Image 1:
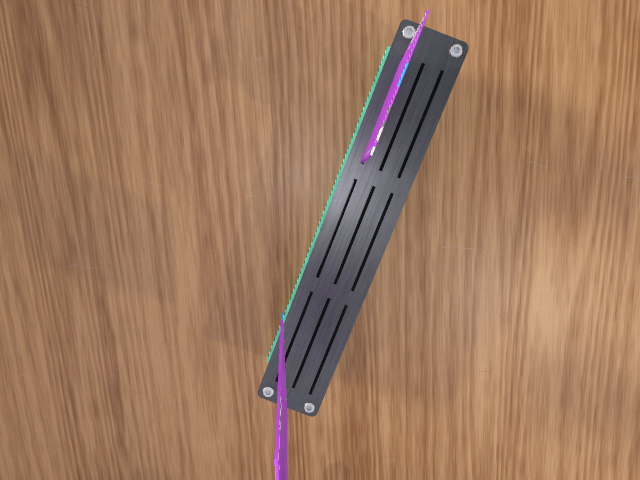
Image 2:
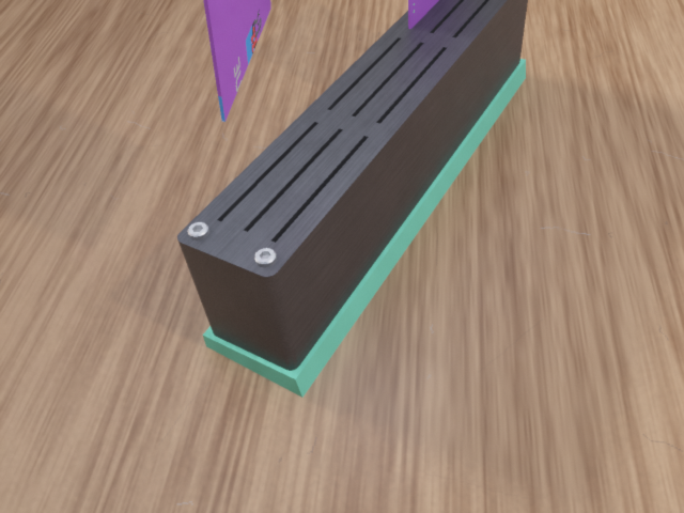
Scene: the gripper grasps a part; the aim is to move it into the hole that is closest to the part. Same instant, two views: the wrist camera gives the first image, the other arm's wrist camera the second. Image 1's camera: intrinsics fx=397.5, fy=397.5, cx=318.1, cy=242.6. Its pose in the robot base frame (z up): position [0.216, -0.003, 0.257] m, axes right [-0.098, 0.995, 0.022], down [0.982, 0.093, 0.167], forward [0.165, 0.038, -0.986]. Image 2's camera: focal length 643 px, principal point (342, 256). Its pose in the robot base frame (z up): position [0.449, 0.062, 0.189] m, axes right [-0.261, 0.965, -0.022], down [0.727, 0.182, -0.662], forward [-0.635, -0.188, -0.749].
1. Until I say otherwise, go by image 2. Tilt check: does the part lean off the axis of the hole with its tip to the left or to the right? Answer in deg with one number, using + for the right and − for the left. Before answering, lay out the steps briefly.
Tip at (248, 60)
10 mm back along its center line: (245, 27)
If it were straight, that would be at (241, 26)
The difference has a component of 3.3 px to the right
At about 3.77 px/mm, that's 3.3 / 3.77 = 0.9 mm
Its rear end leans asin(0.9 / 10) = 5° that way, so its tip points to the left
Final answer: -5
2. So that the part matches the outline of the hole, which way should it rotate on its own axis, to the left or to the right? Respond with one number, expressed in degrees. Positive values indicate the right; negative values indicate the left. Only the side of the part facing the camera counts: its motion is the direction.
-22
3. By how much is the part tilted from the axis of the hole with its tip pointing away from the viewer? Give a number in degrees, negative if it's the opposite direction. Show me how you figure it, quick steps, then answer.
Tip at (248, 60)
10 mm back along its center line: (245, 27)
If it were straight, that would be at (241, 26)
The difference has a component of 1.8 px toward the viewer
At about 1.74 px/mm, that's 1.8 / 1.74 = 1.0 mm
Its rear end leans asin(1.0 / 10) = 6° that way, so its tip points away from the viewer
Final answer: +6
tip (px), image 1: (284, 370)
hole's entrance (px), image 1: (293, 337)
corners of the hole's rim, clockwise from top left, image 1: (309, 292), (312, 293), (278, 381), (275, 380)
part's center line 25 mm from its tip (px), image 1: (283, 403)
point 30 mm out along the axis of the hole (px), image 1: (286, 361)
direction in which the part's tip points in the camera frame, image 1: [-0.07, -0.20, 0.98]
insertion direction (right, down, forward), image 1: [0.04, -0.14, 0.99]
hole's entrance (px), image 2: (271, 167)
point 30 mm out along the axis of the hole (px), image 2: (254, 85)
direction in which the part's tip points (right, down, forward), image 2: [-0.02, 0.63, 0.78]
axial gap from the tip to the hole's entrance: 38.2 mm
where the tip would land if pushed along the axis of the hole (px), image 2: (271, 168)
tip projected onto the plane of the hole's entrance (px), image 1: (293, 337)
